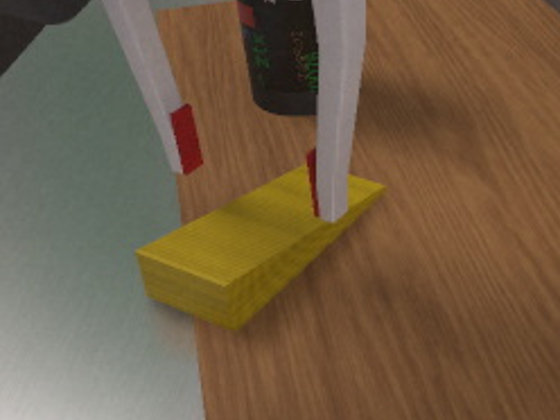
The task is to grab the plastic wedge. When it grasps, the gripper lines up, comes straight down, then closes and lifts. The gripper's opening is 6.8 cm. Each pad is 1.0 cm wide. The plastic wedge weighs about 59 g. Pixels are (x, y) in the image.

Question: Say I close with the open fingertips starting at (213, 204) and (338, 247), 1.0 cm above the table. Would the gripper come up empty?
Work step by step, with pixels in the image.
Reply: Way in: clear.
The fingers overlap it by 0.5 cm from their tips.
Width at the pads: 4.5 cm
Once gripped, the pads press on it head-on.
Weight: about 59 g
Center of mass: (253, 242), 1.1 cm horizontally from the middle of where it's gripped
The pads can hold that.
Answer: No.
